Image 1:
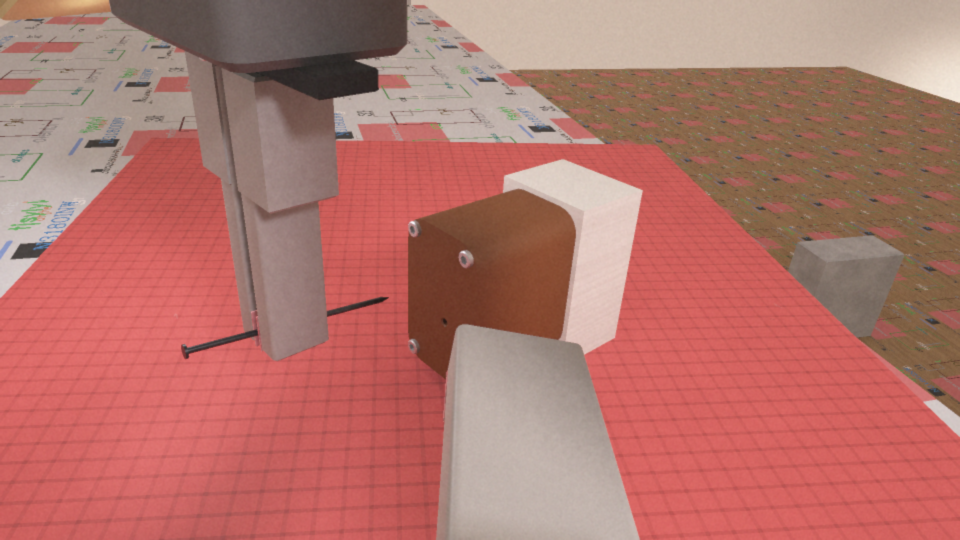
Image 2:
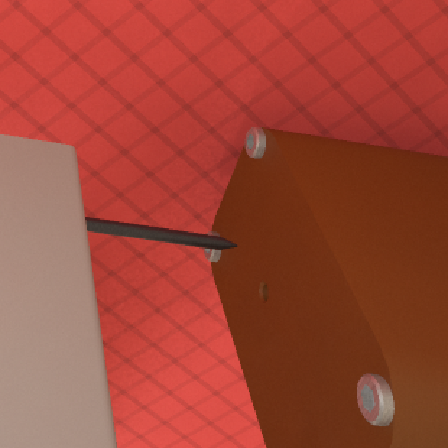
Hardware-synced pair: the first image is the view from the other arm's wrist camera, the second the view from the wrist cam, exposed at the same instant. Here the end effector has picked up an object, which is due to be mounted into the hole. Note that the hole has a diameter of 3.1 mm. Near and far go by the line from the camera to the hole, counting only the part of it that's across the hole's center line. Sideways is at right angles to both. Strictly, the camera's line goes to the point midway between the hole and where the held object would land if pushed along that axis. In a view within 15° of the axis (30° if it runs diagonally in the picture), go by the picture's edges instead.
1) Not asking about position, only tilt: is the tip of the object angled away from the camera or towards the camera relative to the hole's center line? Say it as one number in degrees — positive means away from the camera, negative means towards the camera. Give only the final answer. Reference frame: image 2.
5

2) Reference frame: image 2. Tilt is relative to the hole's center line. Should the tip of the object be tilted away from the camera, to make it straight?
No

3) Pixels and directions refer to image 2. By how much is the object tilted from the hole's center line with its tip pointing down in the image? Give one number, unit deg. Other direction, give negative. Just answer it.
0

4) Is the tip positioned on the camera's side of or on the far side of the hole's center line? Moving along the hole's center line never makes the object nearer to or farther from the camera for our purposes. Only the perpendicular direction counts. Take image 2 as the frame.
camera's side

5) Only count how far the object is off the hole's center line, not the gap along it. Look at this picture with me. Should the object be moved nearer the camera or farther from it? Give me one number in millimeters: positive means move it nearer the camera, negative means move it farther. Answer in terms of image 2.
-18.8 mm
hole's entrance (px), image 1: (444, 322)
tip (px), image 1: (389, 297)
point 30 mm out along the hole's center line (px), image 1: (383, 348)
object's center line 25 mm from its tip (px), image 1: (333, 312)
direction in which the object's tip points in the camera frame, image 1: [0.78, -0.21, 0.58]
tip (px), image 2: (237, 245)
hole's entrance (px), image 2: (263, 292)
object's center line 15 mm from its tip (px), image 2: (160, 234)
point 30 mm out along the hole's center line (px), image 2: (119, 271)
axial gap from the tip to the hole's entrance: 14.0 mm
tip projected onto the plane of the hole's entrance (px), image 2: (310, 256)
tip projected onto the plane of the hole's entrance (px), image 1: (416, 287)
